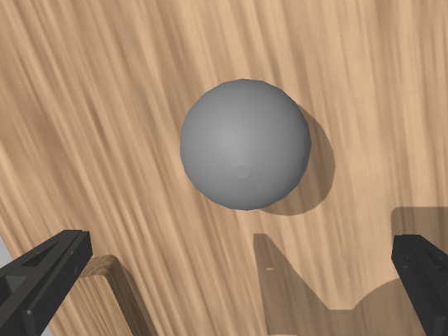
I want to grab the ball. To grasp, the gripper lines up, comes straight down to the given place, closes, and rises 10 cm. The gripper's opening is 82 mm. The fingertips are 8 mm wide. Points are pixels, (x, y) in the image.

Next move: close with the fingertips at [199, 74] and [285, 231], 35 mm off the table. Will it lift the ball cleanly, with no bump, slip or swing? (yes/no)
yes
